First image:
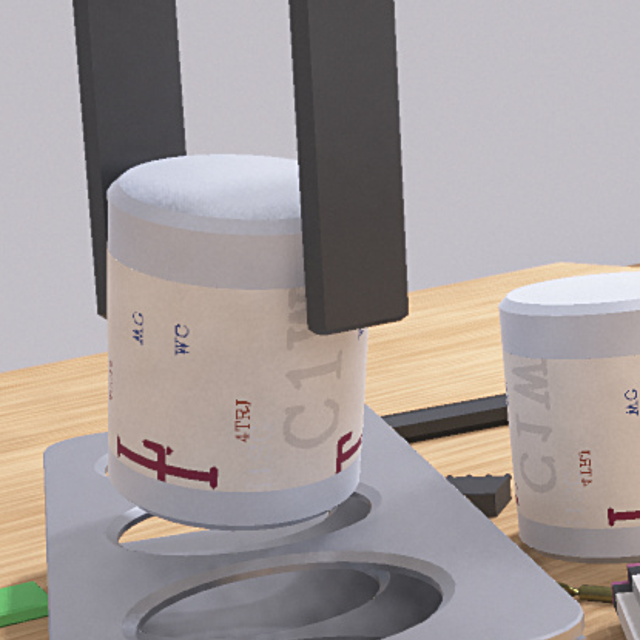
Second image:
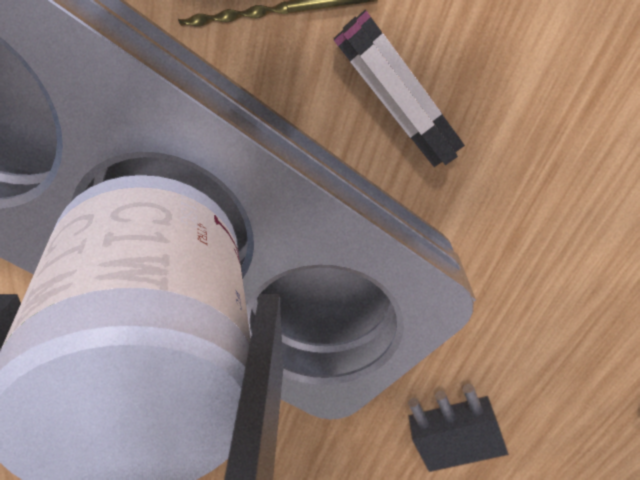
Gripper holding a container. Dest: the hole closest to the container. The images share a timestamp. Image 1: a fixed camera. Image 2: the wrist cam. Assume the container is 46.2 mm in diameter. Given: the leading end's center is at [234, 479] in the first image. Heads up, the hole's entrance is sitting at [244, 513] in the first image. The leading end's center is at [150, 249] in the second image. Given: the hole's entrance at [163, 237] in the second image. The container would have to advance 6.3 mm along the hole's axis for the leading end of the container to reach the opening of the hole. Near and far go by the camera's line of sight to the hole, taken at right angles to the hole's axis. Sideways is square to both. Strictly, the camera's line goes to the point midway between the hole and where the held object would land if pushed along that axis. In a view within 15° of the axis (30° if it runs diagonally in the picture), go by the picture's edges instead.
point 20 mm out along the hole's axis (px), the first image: [231, 408]
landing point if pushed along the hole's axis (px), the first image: [238, 512]
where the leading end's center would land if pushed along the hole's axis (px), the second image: [157, 237]

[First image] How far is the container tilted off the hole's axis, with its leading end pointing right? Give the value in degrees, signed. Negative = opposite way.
-8
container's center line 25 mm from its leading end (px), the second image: [142, 311]

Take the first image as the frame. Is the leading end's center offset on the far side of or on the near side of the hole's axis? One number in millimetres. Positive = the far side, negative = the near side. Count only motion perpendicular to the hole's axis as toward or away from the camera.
1.2

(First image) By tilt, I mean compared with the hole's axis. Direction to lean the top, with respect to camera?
Away from the camera.

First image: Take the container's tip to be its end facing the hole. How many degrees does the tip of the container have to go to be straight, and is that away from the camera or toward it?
12°, toward the camera
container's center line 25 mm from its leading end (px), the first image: [238, 353]

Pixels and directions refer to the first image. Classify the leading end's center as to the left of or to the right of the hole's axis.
left

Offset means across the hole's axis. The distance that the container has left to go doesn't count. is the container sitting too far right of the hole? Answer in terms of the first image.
no
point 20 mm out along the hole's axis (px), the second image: [138, 280]
